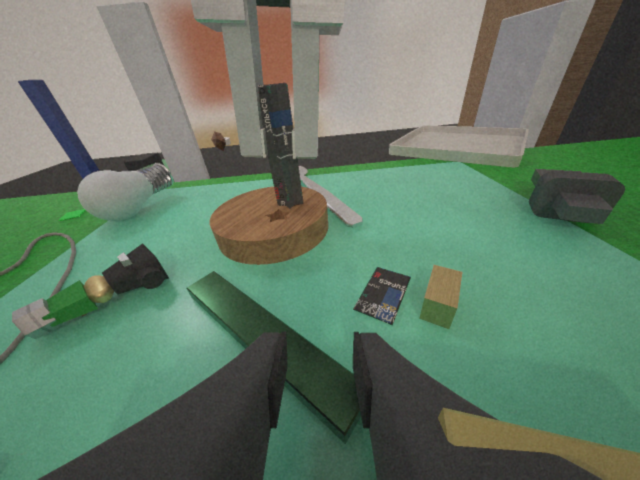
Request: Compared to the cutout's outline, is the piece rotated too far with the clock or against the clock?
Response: against
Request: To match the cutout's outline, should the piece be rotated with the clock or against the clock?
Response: with
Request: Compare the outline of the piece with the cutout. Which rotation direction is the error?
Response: Counterclockwise
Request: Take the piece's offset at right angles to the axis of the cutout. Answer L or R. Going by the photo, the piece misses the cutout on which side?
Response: R
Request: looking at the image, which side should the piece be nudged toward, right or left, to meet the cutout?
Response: left
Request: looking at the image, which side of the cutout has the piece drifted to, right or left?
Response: right
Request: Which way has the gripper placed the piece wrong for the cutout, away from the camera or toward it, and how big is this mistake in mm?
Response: Away from the camera, 11.4 mm.
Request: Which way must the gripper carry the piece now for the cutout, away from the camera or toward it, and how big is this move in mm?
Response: Toward the camera, 11.4 mm.
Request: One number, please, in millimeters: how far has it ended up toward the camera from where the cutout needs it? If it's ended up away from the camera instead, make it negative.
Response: -11.4 mm
